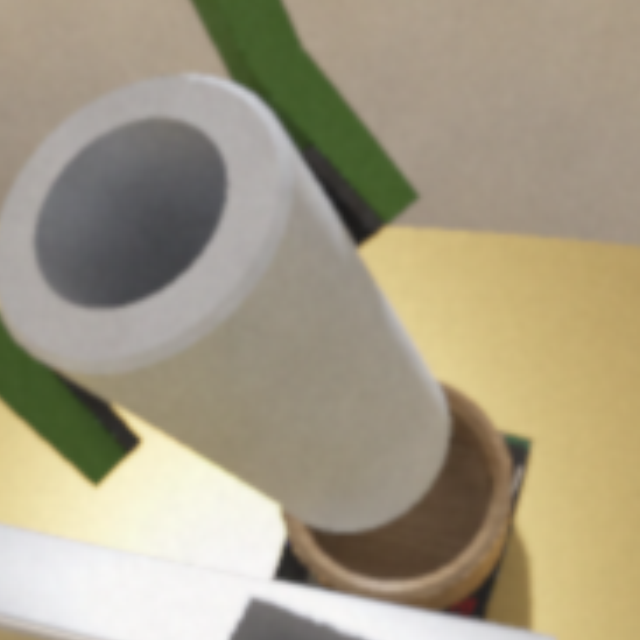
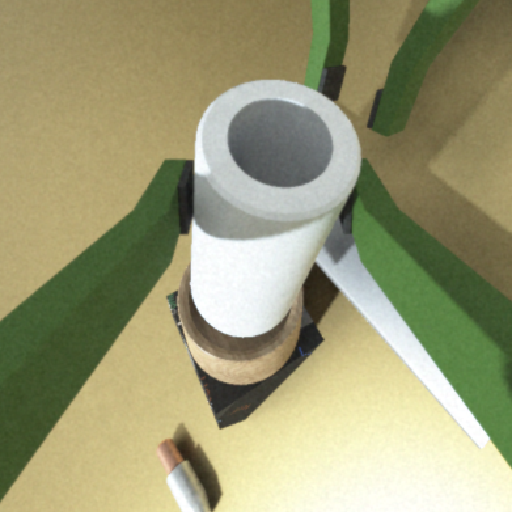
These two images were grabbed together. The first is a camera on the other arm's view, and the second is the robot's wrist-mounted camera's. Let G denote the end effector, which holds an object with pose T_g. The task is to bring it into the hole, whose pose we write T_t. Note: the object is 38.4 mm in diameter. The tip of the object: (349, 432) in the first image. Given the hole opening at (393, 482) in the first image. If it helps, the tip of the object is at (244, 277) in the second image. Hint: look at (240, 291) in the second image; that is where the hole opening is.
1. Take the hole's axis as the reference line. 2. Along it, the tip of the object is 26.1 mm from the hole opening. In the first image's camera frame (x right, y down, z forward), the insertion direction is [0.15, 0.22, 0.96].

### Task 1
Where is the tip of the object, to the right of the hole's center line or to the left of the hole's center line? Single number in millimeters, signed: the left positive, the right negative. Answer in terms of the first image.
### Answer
5
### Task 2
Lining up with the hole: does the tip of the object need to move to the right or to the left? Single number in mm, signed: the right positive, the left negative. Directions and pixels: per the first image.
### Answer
5
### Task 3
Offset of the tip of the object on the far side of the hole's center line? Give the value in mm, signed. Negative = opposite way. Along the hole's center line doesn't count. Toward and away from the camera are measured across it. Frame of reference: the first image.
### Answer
5
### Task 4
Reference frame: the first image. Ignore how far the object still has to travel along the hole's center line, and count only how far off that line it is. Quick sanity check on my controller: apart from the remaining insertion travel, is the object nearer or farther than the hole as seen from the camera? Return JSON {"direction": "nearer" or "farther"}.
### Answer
{"direction": "farther"}
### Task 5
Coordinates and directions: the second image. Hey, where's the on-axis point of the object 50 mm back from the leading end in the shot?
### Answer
(260, 215)
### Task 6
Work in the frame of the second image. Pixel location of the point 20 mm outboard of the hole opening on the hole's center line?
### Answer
(238, 268)
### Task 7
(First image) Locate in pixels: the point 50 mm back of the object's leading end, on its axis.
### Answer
(252, 334)
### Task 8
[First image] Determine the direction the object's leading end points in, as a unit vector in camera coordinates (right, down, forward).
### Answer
[0.30, 0.20, 0.93]
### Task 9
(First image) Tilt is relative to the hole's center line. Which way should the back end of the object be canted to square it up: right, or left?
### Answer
It should be canted right.
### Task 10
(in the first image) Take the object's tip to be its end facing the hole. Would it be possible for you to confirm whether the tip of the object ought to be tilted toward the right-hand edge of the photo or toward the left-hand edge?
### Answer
It ought to be tilted toward the left-hand edge.
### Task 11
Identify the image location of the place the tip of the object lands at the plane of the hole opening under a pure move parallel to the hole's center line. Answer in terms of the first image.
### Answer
(364, 470)
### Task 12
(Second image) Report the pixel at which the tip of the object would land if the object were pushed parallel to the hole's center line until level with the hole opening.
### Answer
(246, 307)
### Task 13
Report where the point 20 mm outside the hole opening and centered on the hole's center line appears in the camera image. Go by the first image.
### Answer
(384, 455)
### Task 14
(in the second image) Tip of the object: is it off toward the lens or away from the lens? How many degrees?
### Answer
Away from the lens, 6°
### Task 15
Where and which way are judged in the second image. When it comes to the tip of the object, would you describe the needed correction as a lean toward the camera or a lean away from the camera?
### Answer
Toward
